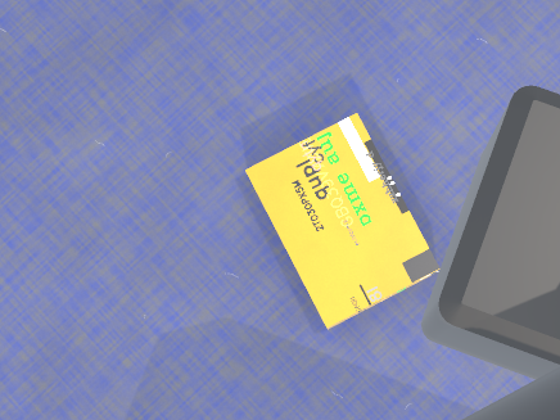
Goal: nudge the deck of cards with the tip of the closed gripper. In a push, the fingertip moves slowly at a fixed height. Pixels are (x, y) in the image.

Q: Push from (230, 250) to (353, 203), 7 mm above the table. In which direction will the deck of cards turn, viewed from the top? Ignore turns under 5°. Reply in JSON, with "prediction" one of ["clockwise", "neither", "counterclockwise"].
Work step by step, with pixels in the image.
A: In the image, it goes mostly right.
The center of mass is at (342, 221).
The push's line passes above the center of mass.
Pushing right, above the center of mass, turns it clockwise.
Answer: {"prediction": "clockwise"}
